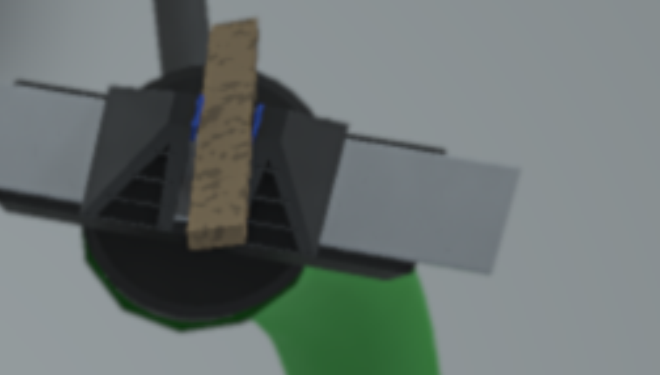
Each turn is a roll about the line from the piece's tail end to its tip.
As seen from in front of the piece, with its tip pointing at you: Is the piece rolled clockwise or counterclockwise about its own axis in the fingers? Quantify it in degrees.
18° counterclockwise

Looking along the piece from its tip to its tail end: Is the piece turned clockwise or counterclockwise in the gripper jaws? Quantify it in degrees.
18° counterclockwise

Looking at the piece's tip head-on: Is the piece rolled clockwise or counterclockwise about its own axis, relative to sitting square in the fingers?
Counterclockwise

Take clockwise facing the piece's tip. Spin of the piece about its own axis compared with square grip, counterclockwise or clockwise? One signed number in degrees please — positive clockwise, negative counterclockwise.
-18
